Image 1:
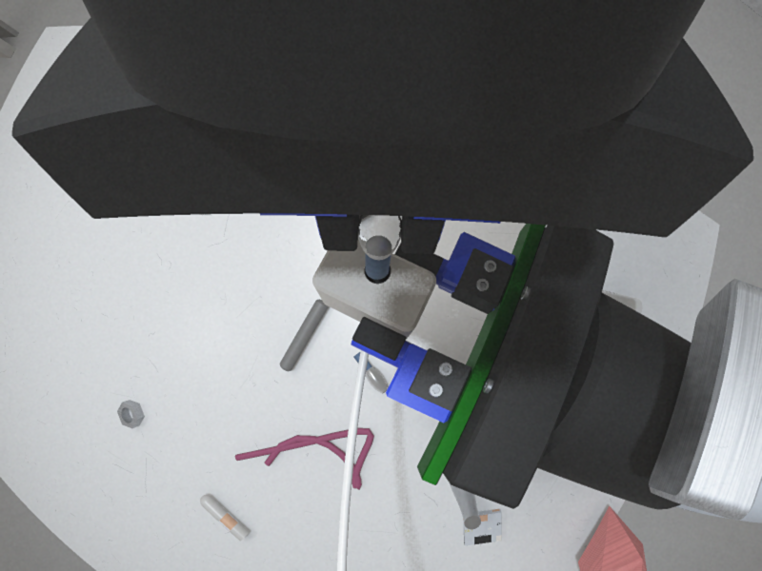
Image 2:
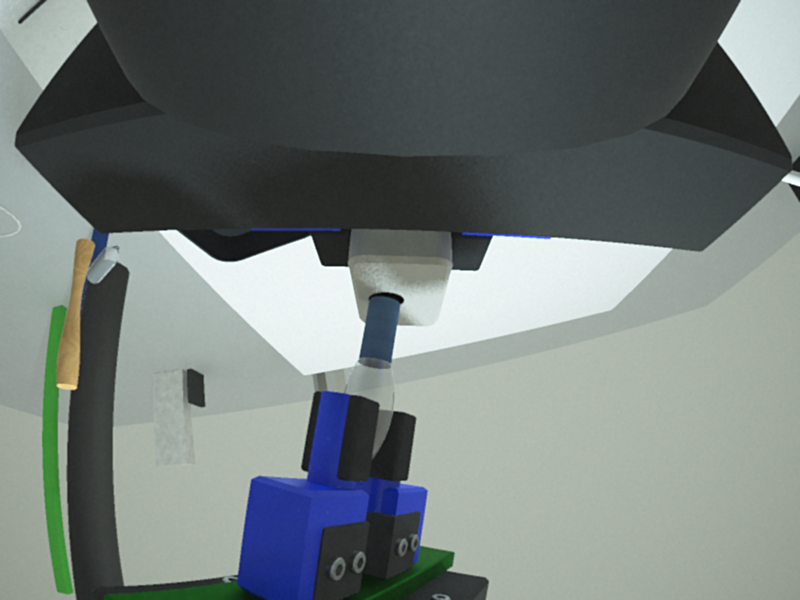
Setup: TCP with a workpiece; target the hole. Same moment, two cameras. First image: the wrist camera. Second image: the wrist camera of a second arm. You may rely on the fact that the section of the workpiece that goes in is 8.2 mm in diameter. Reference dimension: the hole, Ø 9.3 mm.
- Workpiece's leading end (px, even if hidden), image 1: (377, 269)
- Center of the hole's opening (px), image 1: (377, 270)
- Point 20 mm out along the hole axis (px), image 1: (378, 251)
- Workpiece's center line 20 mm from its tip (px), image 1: (379, 241)
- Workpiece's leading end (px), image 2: (385, 302)
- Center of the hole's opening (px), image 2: (386, 299)
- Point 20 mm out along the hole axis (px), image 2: (383, 375)
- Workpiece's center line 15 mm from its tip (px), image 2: (375, 358)
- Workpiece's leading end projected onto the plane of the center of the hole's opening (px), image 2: (385, 300)
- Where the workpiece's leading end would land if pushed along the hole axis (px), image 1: (377, 269)
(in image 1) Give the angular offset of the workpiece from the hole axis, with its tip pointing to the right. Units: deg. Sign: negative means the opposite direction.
-1
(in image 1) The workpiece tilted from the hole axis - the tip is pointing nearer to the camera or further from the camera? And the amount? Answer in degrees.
7° nearer
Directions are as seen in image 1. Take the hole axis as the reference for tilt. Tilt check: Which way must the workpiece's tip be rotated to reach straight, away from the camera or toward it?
The tip must be rotated 7° away from the camera.
